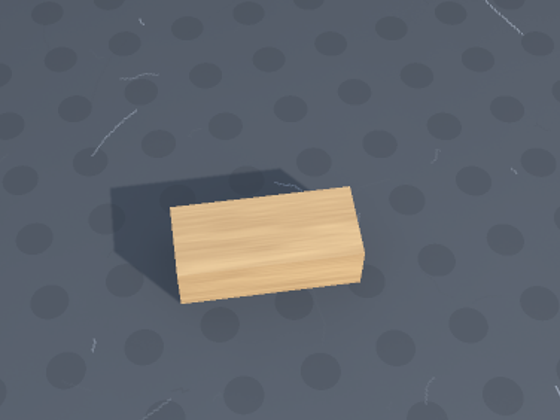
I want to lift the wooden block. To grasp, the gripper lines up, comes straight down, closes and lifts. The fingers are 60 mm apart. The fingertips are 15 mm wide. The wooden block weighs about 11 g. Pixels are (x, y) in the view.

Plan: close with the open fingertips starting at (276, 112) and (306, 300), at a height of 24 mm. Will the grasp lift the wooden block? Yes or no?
No
